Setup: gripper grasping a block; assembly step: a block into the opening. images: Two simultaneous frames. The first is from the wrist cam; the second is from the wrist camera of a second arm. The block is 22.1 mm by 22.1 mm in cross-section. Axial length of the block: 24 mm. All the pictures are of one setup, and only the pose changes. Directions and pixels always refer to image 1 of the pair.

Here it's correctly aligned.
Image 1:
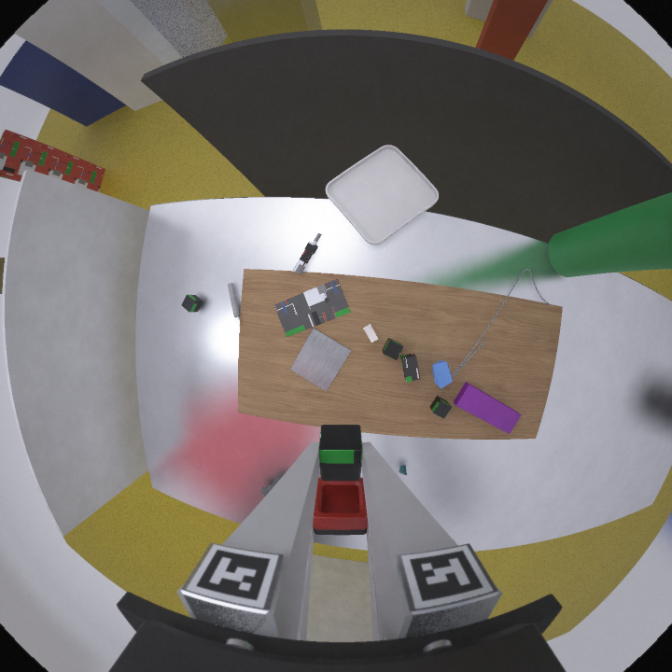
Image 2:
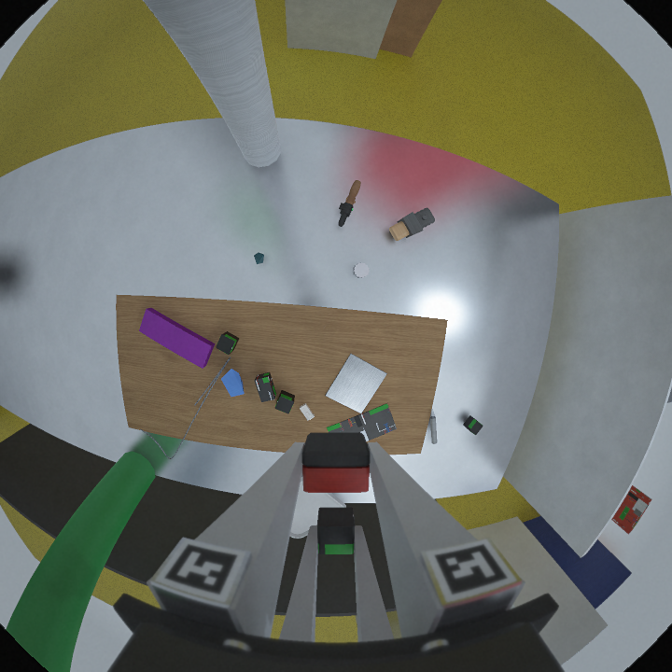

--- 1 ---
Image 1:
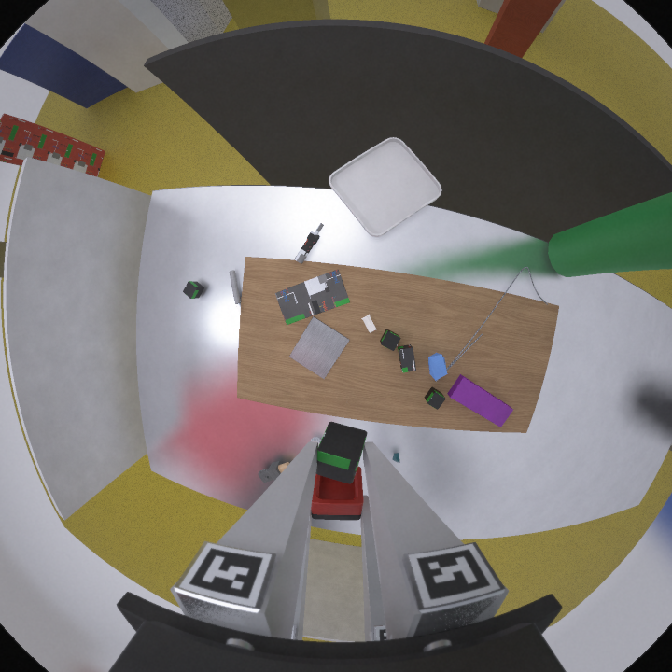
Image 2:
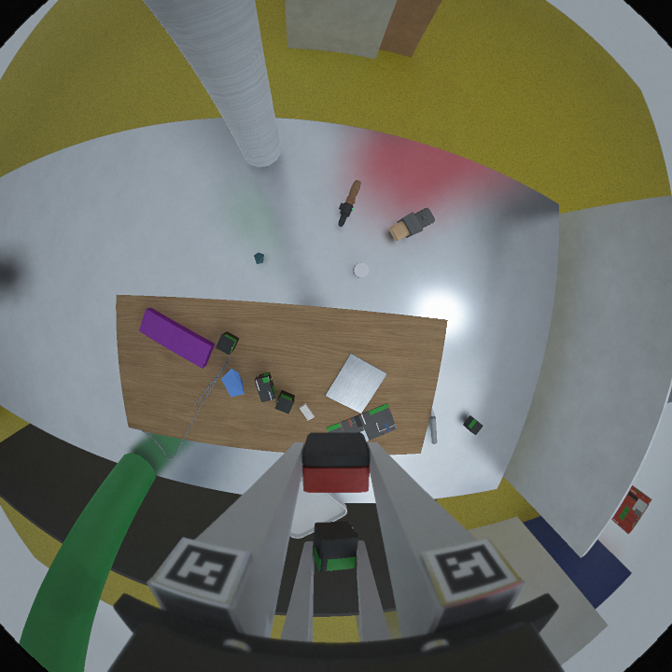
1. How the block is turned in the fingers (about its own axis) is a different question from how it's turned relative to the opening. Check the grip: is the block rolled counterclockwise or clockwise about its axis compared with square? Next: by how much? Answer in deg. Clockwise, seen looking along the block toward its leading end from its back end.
15 deg clockwise
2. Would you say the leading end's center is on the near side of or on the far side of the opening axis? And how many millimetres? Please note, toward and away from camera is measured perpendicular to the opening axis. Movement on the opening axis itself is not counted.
10 mm to the near side

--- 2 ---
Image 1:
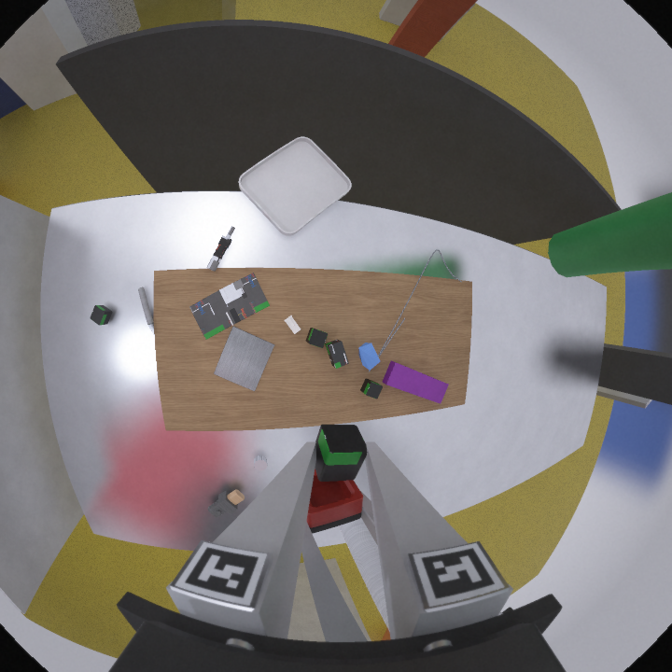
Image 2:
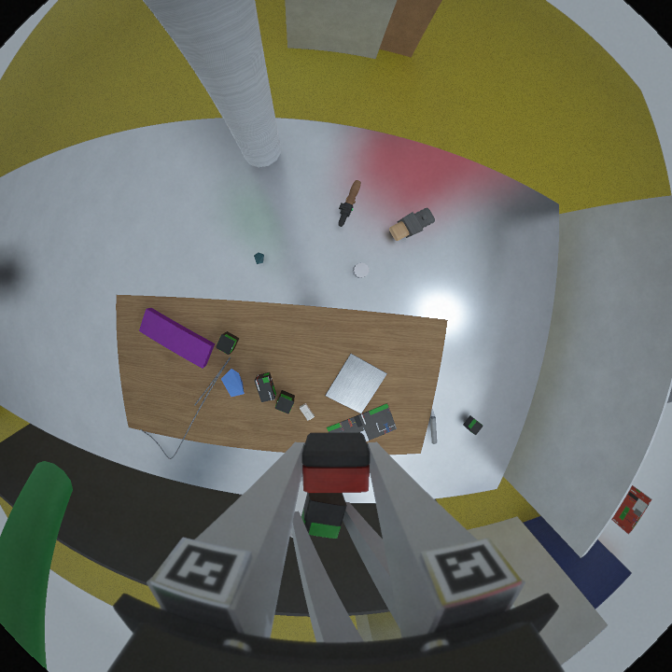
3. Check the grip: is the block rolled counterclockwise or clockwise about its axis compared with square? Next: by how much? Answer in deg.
16 deg counterclockwise
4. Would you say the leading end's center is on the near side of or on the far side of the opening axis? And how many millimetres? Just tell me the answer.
4 mm to the far side
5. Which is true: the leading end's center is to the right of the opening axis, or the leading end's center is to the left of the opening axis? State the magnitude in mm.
4 mm right
